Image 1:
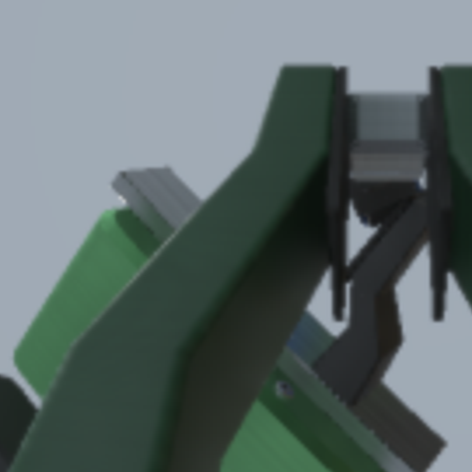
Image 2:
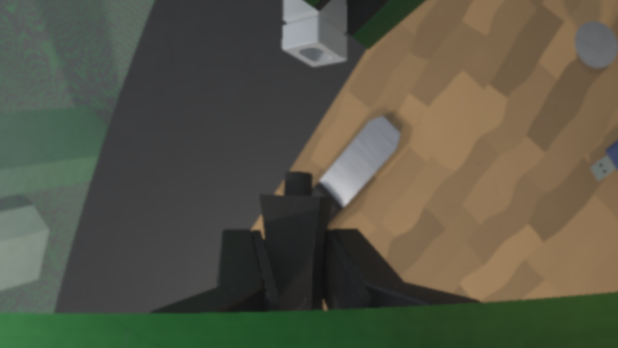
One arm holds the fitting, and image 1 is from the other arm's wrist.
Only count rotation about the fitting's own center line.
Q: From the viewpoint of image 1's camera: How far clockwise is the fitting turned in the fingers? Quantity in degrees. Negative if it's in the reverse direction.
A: +25
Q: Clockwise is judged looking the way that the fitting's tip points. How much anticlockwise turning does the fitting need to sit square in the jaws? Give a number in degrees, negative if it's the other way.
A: -25
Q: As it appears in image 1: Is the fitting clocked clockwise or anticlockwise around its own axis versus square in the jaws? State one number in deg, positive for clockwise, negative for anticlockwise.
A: +25
